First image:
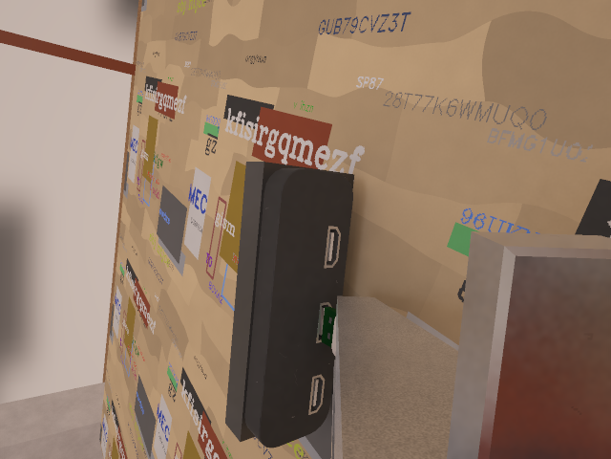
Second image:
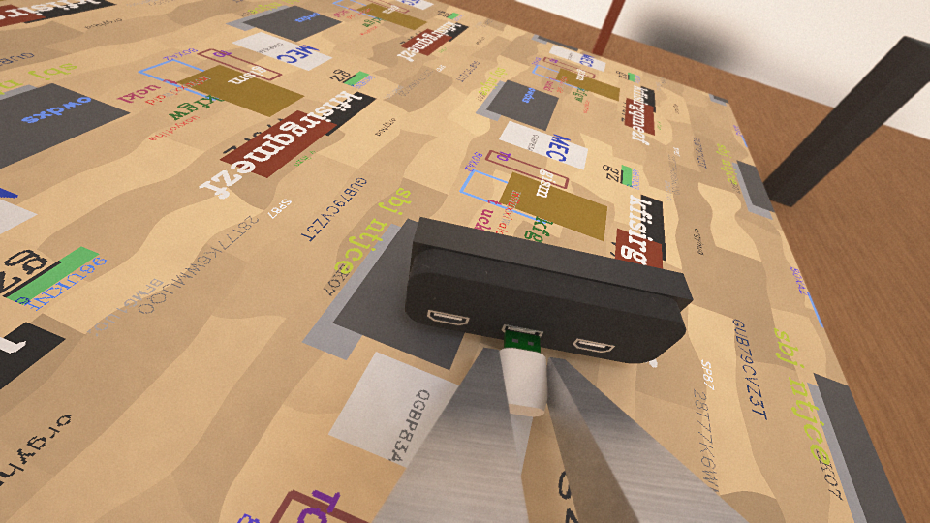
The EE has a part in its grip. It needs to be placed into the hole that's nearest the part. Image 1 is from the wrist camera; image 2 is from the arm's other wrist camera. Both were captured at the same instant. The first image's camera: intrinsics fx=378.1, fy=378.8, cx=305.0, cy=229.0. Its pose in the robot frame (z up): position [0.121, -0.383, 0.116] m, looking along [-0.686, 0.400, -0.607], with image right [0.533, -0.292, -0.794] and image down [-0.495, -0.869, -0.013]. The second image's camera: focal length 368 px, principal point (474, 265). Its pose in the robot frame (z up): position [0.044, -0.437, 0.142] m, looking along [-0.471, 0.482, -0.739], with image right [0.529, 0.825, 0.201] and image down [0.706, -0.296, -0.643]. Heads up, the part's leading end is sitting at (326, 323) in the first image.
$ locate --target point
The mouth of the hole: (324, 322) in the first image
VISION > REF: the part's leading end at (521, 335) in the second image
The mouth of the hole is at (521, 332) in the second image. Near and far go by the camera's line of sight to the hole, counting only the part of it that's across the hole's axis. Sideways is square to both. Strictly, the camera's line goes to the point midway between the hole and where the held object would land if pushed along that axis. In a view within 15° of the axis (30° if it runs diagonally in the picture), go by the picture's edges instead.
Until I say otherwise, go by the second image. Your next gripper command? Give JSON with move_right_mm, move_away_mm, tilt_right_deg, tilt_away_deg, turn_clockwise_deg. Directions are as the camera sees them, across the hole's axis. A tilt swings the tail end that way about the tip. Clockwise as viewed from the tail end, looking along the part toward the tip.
{"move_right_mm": 0.1, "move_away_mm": 0.1, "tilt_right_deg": 0, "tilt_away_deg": 0, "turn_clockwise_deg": 0}

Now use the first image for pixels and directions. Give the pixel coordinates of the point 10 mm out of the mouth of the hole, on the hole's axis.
(341, 331)

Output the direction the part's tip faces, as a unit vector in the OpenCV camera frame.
[-0.60, -0.14, 0.79]

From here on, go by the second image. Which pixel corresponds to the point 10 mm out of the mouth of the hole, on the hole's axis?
(521, 354)

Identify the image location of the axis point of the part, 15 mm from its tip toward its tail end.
(521, 370)

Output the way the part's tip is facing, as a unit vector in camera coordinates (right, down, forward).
[0.08, -0.74, 0.67]

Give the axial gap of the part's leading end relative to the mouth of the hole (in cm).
0.14

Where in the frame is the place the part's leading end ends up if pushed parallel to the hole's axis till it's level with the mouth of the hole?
(521, 332)

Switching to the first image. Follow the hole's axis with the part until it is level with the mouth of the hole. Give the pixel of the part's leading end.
(324, 322)
